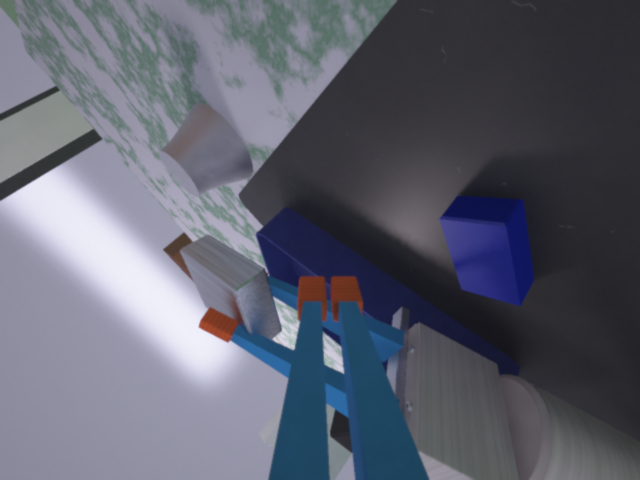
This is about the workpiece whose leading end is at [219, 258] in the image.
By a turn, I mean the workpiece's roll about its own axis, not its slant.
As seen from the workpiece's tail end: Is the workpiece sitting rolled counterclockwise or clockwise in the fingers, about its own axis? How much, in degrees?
28° counterclockwise
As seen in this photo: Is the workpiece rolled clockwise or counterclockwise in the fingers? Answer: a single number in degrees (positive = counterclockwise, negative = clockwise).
-28
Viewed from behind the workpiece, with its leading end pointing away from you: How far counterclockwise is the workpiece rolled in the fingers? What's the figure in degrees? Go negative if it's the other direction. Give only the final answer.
28
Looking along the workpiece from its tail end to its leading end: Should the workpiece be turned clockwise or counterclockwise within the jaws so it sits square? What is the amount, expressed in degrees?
28° clockwise
